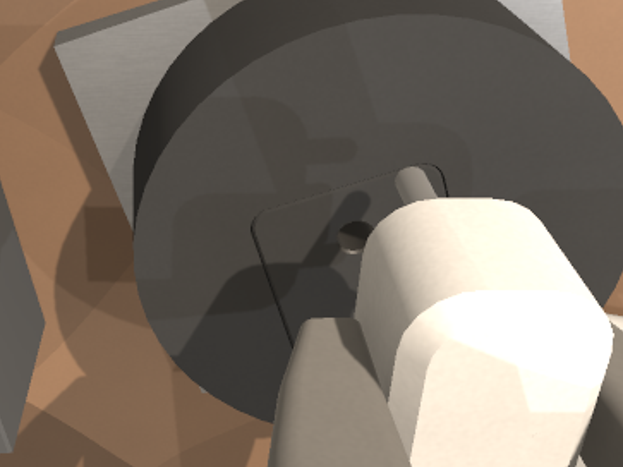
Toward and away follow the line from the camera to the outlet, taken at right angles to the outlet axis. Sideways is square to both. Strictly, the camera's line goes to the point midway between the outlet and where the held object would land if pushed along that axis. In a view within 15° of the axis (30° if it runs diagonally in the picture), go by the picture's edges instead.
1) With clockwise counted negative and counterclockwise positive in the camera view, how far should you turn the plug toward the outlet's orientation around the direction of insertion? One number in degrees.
+19°
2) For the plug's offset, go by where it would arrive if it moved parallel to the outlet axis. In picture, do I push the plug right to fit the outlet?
No
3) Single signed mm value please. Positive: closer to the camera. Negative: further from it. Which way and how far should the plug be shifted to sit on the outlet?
-13.8
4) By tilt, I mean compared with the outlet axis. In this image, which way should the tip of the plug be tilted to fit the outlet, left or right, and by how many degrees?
Left, 2 degrees
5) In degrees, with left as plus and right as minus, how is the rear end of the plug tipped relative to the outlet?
+2°
